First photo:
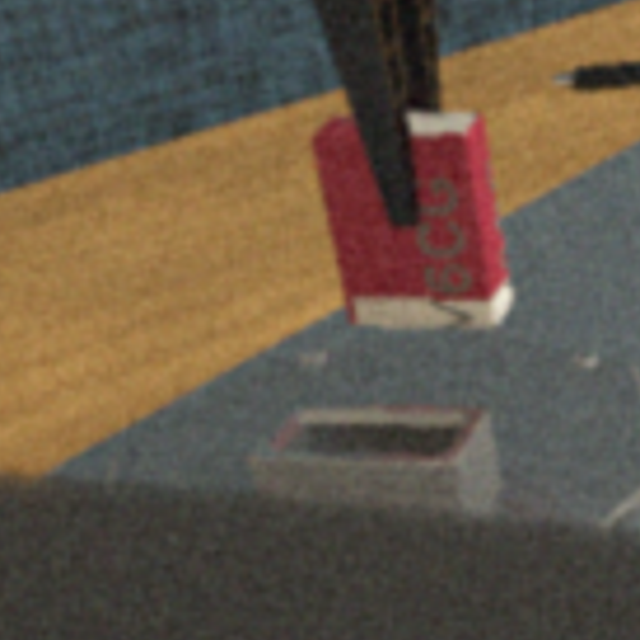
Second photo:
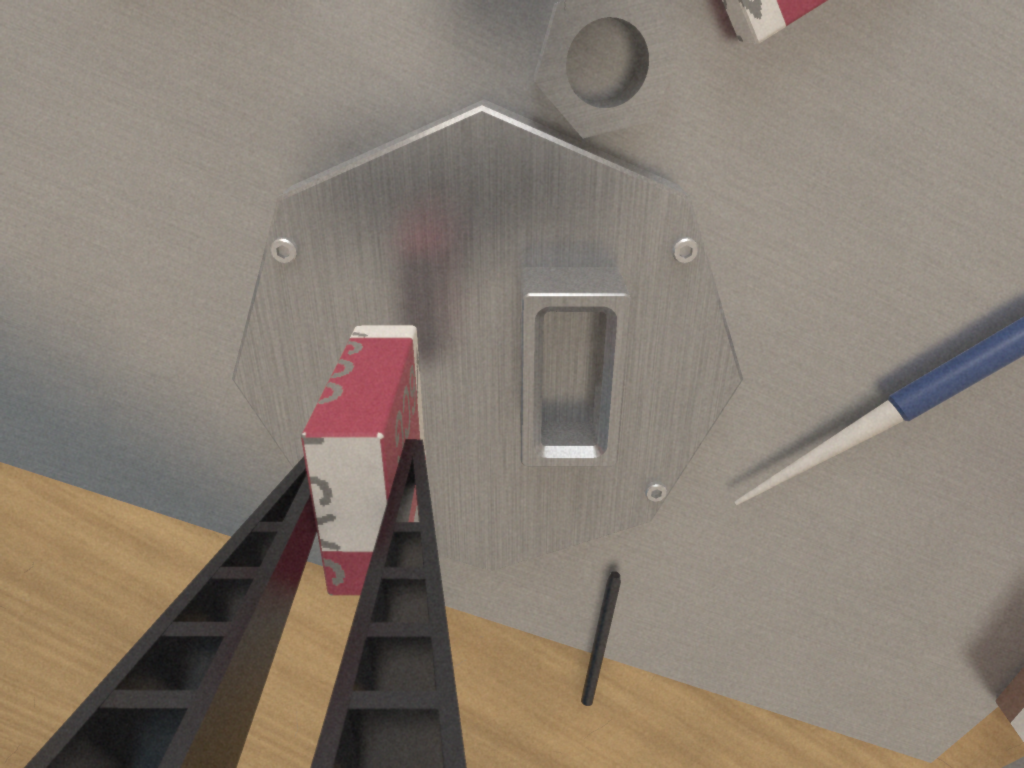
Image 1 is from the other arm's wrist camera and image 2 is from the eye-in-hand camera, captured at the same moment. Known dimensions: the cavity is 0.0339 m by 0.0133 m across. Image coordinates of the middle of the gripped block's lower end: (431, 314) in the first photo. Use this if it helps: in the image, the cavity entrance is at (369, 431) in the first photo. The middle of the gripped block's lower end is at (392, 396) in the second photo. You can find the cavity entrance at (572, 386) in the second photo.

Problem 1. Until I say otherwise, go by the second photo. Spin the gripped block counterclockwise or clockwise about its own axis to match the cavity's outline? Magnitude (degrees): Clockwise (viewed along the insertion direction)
0 deg
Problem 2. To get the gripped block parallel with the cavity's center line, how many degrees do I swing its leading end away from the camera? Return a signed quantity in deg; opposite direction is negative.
0
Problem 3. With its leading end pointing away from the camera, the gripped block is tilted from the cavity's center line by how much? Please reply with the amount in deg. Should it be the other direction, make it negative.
0
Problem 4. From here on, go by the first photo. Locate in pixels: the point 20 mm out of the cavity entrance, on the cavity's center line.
(348, 338)
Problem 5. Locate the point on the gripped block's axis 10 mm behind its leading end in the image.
(423, 269)
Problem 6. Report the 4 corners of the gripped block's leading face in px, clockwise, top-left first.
(370, 302), (510, 302), (495, 326), (351, 325)
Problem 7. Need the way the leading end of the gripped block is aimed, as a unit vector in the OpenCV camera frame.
[0.10, 0.82, 0.57]
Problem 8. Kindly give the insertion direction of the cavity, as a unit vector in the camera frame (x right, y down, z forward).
[0.10, 0.82, 0.57]
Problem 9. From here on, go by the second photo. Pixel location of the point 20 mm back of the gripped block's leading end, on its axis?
(375, 449)
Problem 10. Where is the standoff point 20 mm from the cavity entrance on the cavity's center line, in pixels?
(580, 435)
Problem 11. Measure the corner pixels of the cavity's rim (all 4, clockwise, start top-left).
(544, 315), (608, 315), (598, 450), (541, 450)
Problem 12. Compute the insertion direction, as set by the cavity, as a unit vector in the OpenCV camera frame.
[0.00, -0.47, 0.88]
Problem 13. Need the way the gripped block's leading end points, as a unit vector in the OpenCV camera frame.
[0.00, -0.47, 0.88]
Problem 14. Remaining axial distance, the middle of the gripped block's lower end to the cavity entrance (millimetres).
6.7 mm
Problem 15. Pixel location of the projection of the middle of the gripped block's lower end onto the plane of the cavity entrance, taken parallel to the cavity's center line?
(397, 381)
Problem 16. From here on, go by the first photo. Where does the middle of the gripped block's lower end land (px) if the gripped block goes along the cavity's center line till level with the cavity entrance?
(436, 343)
